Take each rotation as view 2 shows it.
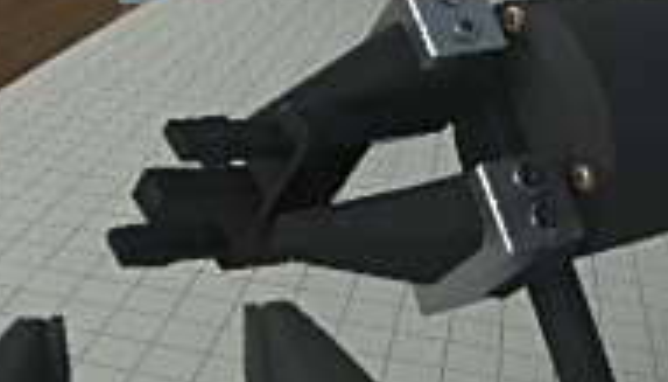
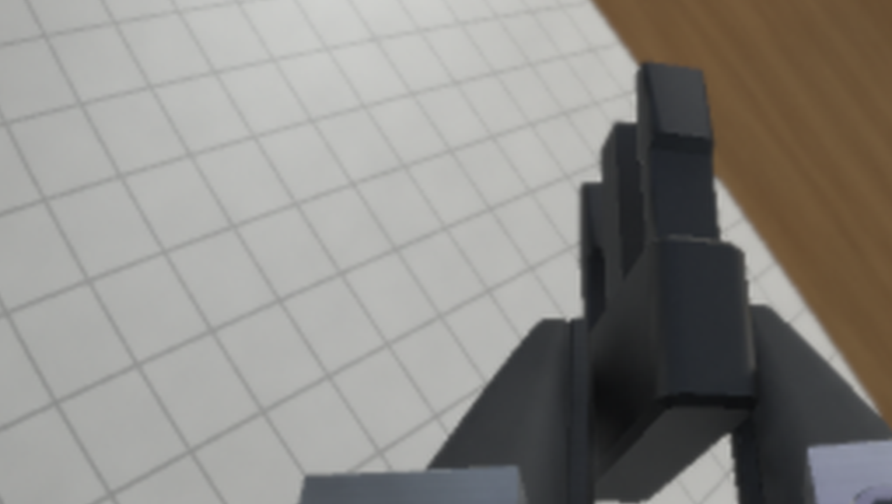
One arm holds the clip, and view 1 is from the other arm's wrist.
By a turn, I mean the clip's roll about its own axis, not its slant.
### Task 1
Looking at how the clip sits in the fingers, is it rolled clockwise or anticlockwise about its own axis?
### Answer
Clockwise

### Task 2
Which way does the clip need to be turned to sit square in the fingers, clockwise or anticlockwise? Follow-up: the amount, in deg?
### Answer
19.3° anticlockwise
